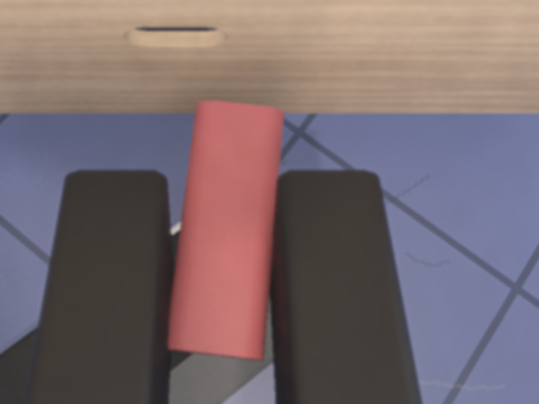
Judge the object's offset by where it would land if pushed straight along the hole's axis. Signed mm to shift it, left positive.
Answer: 6.7 mm
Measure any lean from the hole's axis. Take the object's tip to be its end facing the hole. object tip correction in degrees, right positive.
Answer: -6.3
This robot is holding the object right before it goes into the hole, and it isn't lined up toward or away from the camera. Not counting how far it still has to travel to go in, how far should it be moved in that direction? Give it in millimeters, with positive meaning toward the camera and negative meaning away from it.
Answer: +13.5 mm
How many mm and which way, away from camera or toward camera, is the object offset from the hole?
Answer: 13.5 mm away from the camera.
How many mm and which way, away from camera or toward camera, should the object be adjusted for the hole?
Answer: 13.5 mm toward the camera.
